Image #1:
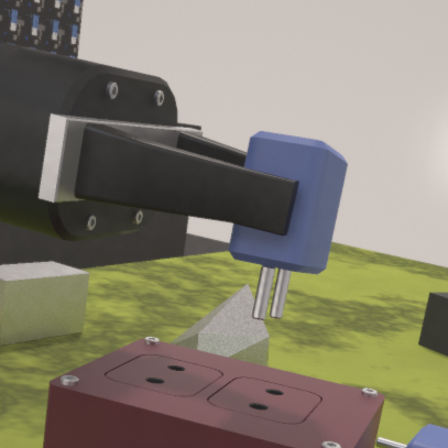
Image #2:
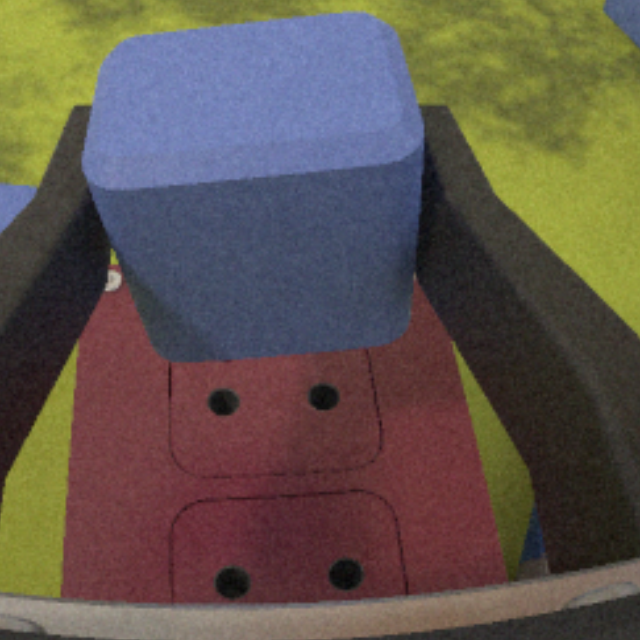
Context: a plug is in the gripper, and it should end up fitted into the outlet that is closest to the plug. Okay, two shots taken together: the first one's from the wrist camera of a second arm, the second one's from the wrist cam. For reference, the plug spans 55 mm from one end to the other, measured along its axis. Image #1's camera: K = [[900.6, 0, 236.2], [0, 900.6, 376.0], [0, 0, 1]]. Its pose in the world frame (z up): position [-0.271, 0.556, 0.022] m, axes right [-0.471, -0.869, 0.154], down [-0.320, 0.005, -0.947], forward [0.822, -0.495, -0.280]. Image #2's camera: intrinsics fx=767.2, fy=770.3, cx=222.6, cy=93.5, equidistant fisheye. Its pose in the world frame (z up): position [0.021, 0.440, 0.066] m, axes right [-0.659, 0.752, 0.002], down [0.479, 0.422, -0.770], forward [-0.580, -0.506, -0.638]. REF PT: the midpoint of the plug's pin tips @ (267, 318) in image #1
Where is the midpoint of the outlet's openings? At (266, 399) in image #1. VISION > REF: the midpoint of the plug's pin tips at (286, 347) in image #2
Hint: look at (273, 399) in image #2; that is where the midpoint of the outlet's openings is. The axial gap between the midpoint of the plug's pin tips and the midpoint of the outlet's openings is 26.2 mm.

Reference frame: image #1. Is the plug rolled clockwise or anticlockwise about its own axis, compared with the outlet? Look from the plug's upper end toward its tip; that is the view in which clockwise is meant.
clockwise

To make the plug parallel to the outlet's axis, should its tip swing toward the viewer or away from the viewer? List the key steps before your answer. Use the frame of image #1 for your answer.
If it were straight, the plug would be seen about 78° from end-on
It's seen about 86° from end-on
Its upper end leans 86 - 78 = 8° away from the viewer, so its tip points toward the viewer
So: away

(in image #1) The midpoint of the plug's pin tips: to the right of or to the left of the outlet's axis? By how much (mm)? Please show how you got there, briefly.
Tip at (267, 318), outlet at (266, 399)
Gap along the axis ≈ 26.2 mm
Pushed straight in, it lands at (253, 396)
Its miss has a component of 13.2 px to the left
Scale that way ≈ 3.07 px/mm
Offset = 13.2 / 3.07 = 4.3 mm
So: left, 4.3 mm

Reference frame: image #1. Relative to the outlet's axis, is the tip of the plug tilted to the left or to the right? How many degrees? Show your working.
Tip at (267, 318)
50 mm back along its center line: (298, 160)
If it were straight, that would be at (294, 158)
The difference has a component of 4.9 px to the right
At about 3.27 px/mm, that's 4.9 / 3.27 = 1.5 mm
Its upper end leans asin(1.5 / 50) = 2° that way, so its tip points to the left
So: left, 2°
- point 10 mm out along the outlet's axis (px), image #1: (271, 369)
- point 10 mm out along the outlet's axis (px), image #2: (277, 373)
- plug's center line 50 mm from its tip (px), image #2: (251, 113)
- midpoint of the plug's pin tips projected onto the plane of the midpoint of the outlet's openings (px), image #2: (276, 419)

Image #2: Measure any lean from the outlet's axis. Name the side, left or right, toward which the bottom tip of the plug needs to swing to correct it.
left

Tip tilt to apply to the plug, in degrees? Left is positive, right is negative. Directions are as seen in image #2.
+8°
